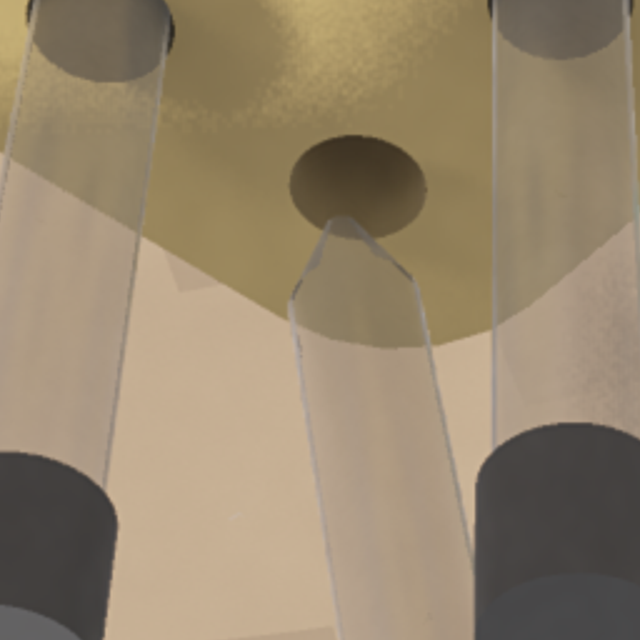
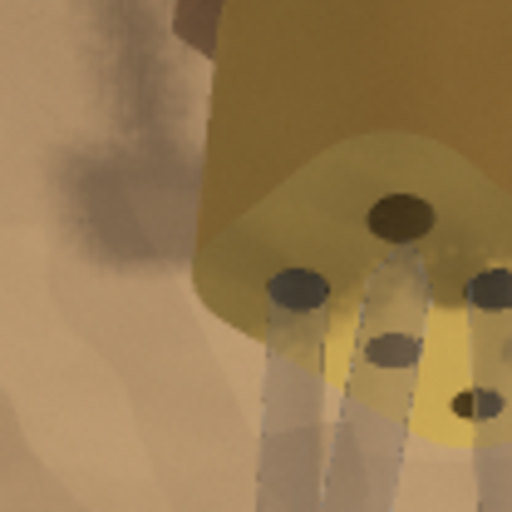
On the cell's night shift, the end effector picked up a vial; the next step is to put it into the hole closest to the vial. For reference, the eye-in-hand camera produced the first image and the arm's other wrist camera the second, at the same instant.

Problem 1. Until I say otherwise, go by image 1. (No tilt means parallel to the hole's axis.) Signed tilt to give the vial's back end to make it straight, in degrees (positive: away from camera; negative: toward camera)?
+2°
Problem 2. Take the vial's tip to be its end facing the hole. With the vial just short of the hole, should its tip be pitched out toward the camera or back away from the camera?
Out toward the camera
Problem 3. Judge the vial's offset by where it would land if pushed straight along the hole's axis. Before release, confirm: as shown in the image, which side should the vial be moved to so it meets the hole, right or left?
Right
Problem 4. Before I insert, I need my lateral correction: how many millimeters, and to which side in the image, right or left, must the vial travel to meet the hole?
0.9 mm, right
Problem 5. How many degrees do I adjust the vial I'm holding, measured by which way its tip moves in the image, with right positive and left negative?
9°
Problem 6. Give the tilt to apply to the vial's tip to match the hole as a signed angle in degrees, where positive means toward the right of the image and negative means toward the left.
+9°
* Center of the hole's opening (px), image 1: (358, 188)
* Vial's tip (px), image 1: (341, 228)
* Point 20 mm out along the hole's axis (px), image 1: (346, 410)
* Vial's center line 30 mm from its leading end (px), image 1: (403, 575)
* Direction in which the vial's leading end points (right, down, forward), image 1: [-0.19, -0.73, 0.65]
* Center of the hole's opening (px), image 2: (400, 219)
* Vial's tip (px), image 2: (408, 245)
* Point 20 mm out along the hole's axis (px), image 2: (402, 342)
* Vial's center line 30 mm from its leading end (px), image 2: (369, 442)
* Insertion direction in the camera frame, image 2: [0.03, -0.87, 0.49]
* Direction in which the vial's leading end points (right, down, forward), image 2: [0.19, -0.86, 0.46]
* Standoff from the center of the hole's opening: 4.2 mm
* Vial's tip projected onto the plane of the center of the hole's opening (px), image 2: (407, 221)
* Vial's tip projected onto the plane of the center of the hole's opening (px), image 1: (343, 185)
